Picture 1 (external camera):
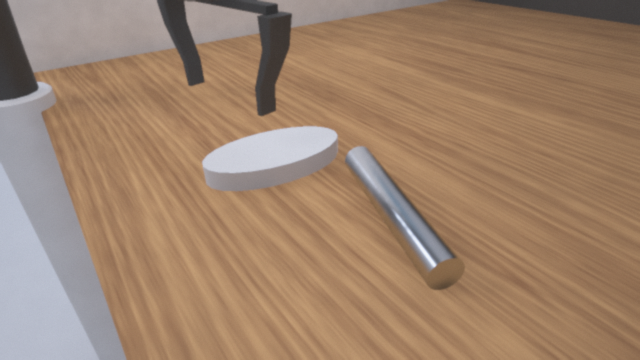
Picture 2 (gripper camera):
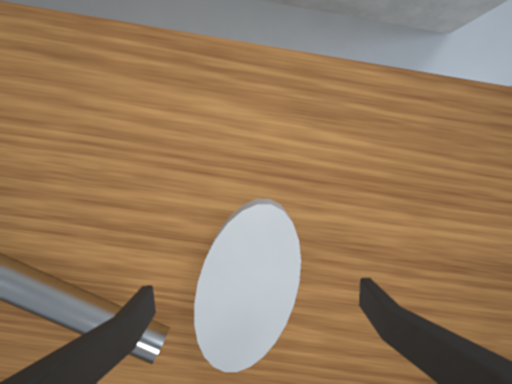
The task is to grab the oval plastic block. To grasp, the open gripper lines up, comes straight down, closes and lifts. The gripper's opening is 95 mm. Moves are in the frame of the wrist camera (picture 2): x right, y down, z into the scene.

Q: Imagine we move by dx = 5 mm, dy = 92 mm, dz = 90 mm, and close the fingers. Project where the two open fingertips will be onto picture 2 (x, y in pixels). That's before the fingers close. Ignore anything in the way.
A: [205, 365] and [320, 361]

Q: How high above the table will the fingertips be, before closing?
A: 6 mm

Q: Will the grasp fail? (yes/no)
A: yes

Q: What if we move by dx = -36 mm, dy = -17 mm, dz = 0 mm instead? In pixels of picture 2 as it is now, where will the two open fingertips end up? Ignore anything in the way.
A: [77, 263] and [282, 256]

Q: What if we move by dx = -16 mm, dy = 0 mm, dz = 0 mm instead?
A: [119, 299] and [323, 292]

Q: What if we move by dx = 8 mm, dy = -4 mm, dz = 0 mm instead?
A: [171, 290] and [376, 283]

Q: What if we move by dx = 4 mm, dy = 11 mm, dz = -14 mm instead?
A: [149, 341] and [381, 333]
